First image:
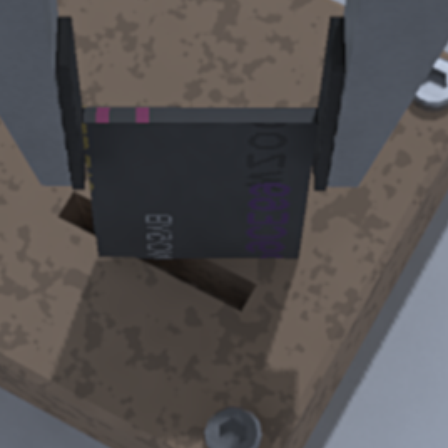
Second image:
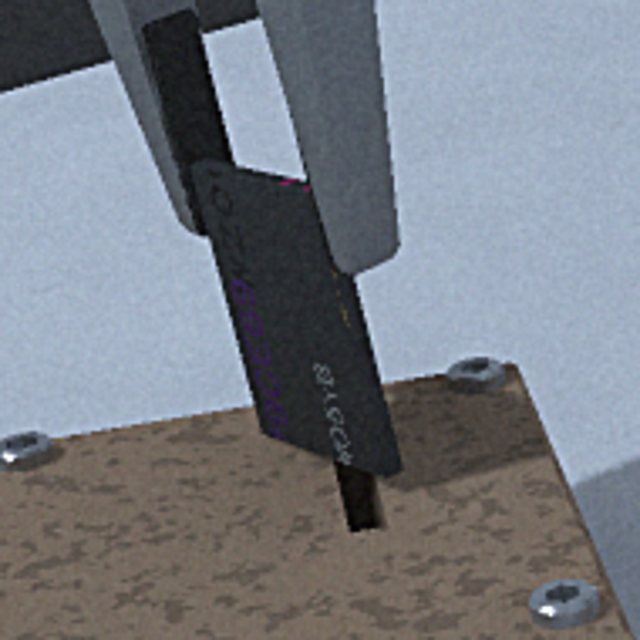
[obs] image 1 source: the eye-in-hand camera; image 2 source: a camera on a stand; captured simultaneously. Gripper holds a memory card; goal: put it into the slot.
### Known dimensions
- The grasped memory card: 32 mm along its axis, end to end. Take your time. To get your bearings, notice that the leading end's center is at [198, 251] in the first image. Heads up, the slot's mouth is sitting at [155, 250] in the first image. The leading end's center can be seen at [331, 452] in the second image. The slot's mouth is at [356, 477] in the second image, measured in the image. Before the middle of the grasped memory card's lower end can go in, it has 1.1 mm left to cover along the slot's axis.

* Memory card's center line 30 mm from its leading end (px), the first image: [199, 124]
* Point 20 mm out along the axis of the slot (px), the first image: [138, 187]
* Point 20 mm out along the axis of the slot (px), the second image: [333, 300]
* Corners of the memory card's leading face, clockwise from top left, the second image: [262, 435], [278, 427], [404, 471], [388, 480]
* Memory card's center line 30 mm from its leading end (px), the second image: [262, 192]
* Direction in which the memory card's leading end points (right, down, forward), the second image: [0.19, 0.94, 0.27]
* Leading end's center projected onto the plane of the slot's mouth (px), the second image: [332, 462]
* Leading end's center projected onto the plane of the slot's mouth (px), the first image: [199, 254]
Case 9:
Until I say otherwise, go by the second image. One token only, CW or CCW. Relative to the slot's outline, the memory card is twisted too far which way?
CCW
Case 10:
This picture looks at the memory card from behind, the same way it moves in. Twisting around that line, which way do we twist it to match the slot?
Clockwise.
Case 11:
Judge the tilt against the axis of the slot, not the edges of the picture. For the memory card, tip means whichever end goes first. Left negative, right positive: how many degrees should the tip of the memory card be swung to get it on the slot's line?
-7°
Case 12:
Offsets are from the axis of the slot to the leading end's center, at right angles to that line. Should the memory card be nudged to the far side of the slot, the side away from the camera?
No
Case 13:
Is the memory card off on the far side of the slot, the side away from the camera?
Yes
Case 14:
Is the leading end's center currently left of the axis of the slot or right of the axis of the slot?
Left
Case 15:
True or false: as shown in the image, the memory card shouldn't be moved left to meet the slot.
True
